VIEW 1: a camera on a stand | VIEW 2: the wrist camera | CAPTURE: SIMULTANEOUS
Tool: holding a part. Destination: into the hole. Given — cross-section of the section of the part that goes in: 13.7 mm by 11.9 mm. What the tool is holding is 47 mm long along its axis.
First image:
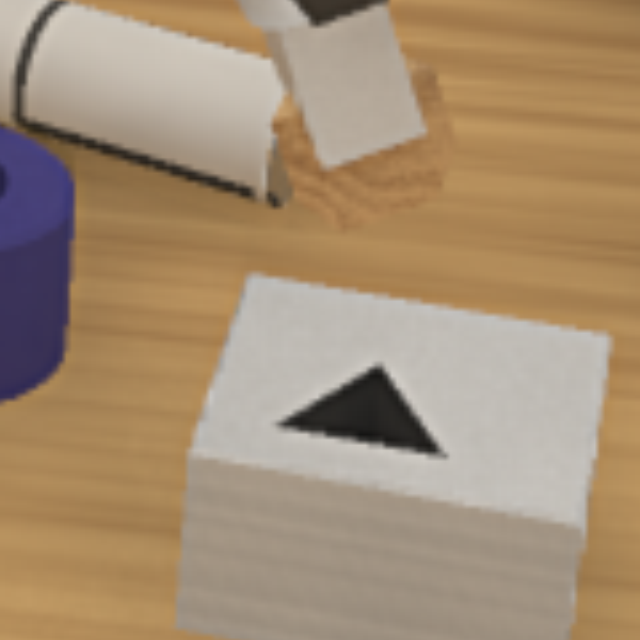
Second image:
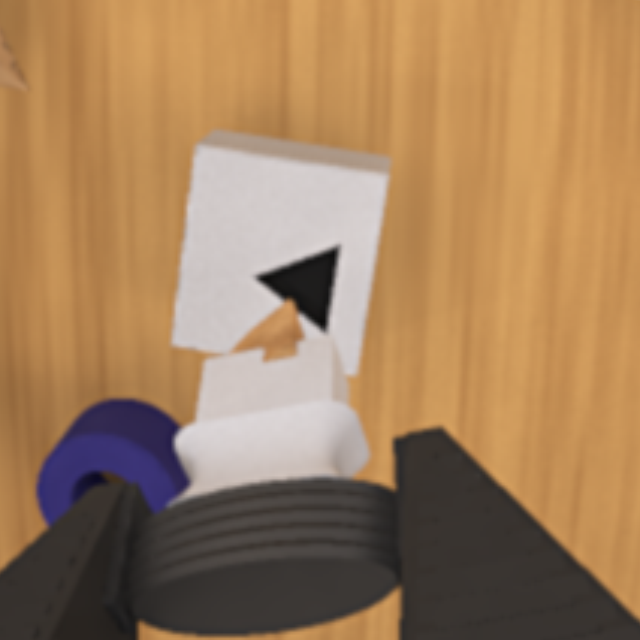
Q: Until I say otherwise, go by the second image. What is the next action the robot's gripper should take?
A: Swing the part's back end 9° to the left and 18° nearer to the camera, pivoting on its tip. Twist it 22° clockwise, as seen from its back end. Shift the part 2 mm to the right and 1 mm nearer to the camera. Then push it straight in.

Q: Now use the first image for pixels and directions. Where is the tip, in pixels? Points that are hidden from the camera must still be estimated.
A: [381, 201]

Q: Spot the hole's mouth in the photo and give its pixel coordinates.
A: [366, 415]

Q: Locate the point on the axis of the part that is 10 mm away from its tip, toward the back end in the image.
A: [349, 101]

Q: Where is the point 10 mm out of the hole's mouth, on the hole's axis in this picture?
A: [376, 313]

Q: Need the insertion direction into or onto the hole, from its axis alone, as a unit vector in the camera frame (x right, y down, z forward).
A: [-0.01, 0.92, 0.40]

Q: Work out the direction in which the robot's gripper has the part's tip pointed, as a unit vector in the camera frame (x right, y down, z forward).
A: [0.34, 0.86, 0.38]

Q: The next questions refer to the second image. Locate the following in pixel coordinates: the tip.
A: [280, 325]

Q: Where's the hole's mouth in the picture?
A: [306, 285]

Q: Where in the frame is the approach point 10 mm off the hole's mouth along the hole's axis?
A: [300, 304]

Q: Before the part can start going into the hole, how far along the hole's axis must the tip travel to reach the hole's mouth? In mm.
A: 20 mm

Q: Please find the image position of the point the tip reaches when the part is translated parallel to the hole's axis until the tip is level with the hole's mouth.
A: [294, 287]

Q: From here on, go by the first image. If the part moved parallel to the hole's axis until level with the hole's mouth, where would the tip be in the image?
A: [361, 402]
